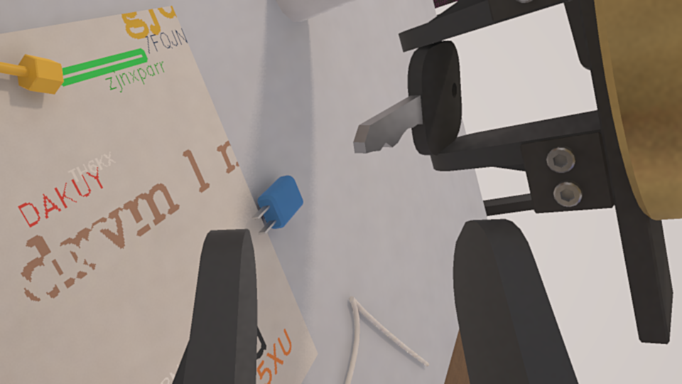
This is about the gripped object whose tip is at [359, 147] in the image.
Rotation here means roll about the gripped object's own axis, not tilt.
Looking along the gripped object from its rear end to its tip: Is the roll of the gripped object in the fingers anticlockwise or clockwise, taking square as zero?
anticlockwise
